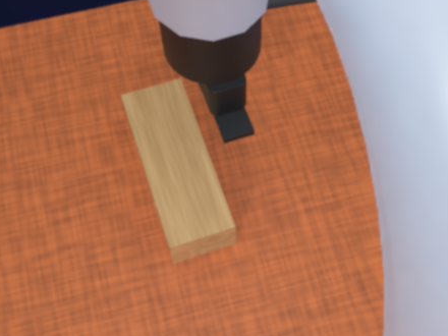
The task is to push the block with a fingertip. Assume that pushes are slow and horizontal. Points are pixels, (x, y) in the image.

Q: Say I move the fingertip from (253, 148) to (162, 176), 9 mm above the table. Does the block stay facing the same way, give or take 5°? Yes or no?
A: Yes
